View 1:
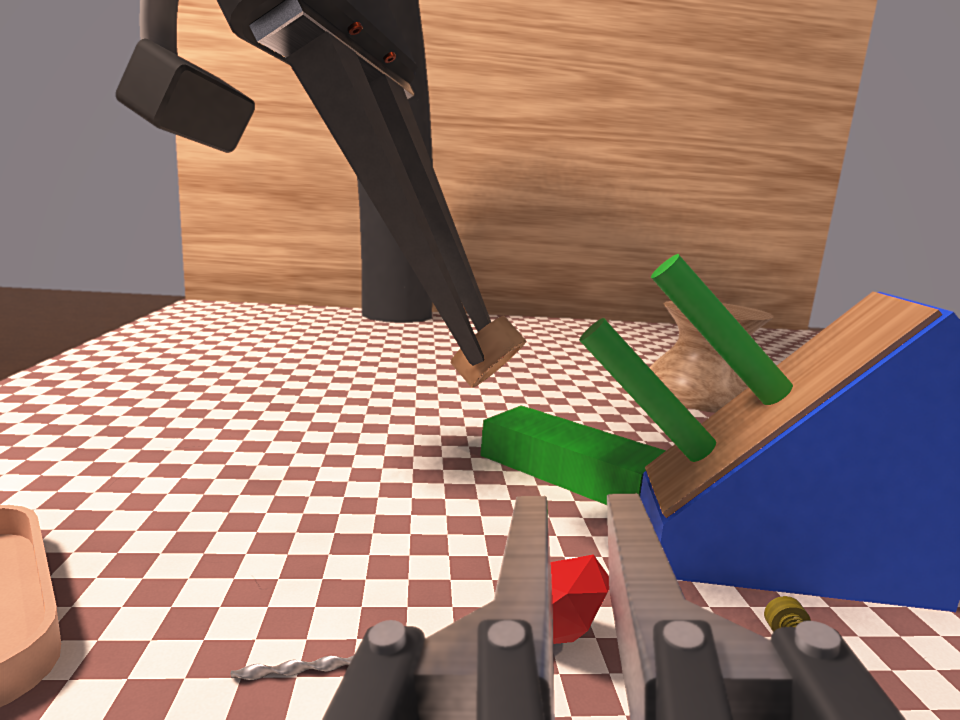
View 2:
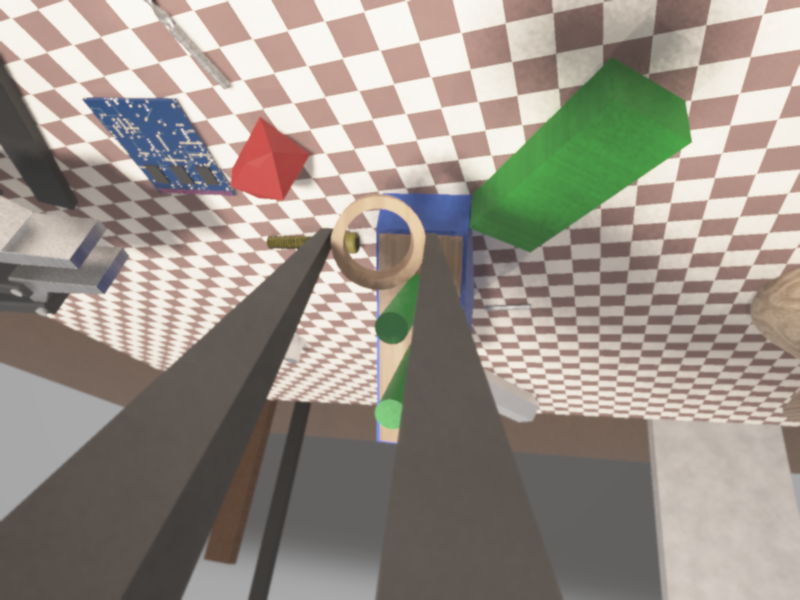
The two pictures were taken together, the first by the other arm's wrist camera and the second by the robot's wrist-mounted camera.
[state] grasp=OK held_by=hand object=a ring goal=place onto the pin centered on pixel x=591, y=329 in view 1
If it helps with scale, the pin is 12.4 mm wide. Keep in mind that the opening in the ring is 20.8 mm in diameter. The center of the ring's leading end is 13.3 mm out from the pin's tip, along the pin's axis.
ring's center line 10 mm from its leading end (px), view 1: (482, 345)
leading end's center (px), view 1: (499, 364)
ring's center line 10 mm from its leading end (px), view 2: (378, 243)
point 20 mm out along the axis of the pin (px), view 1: (555, 290)
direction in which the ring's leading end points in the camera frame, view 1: [0.65, 0.75, -0.13]
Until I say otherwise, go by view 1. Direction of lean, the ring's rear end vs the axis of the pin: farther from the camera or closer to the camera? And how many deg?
farther, 14°
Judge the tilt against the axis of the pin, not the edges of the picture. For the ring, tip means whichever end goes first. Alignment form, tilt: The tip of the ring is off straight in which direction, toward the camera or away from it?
The tip is off straight by 14° toward the camera.
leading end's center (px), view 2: (378, 238)
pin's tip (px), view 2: (391, 328)
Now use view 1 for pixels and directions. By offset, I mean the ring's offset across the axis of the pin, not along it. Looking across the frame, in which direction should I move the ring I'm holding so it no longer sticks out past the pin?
To the right.
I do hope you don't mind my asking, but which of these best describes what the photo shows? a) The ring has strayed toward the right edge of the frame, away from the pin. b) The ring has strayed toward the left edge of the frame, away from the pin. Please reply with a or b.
b
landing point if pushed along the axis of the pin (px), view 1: (523, 389)
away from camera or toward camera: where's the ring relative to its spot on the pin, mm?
away from camera, 4 mm
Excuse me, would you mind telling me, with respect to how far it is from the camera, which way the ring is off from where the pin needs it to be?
Too far from the camera
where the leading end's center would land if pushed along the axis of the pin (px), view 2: (387, 232)
